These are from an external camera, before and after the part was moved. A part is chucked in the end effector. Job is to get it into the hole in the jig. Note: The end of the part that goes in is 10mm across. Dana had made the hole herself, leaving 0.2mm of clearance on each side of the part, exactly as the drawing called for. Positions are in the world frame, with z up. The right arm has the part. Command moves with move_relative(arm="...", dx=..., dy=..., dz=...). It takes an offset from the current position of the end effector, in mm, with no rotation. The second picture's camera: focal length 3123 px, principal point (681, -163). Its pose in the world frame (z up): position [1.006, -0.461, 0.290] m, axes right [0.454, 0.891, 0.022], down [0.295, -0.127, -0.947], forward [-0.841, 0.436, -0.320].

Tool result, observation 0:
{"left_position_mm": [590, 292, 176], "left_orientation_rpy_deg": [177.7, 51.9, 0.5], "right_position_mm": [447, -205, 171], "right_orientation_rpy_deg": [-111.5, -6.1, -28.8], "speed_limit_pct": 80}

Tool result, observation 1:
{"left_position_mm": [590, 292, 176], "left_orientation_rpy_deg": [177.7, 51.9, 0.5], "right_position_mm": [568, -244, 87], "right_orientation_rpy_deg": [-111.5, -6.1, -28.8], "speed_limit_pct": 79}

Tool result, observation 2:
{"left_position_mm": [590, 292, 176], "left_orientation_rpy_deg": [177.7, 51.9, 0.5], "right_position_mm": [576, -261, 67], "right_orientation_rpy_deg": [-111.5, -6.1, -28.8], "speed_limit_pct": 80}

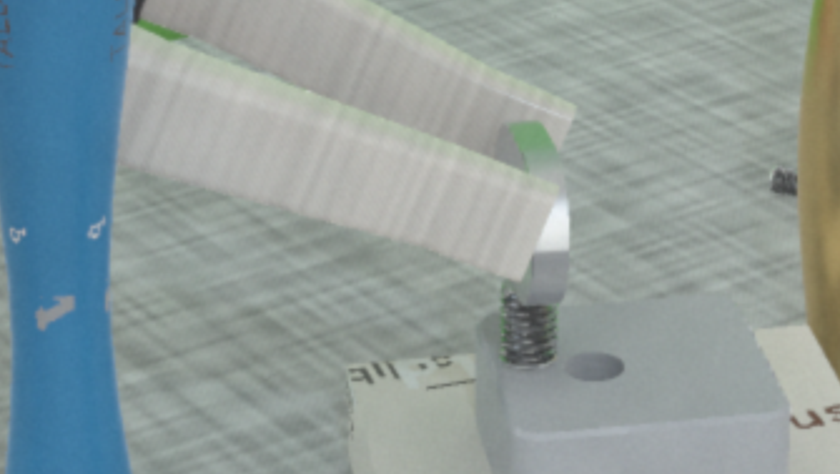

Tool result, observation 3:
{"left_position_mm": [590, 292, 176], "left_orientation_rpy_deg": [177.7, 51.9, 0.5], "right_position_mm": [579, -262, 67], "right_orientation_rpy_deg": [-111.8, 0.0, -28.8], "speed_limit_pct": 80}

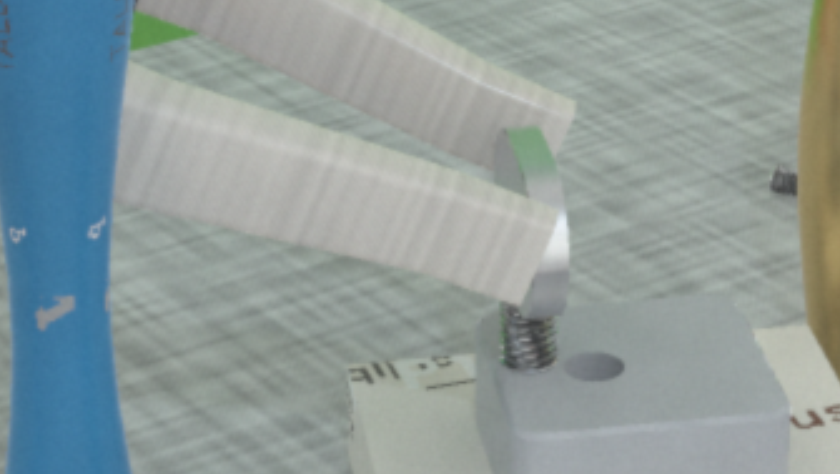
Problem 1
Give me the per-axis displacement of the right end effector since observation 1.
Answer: [11, -18, -20]

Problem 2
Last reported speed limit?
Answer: 80%

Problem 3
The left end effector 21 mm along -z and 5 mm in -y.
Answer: move_relative(arm="left", dx=0, dy=-5, dz=-21)

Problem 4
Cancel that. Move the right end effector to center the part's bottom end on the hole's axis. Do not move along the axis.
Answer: move_relative(arm="right", dx=6, dy=9, dz=0)
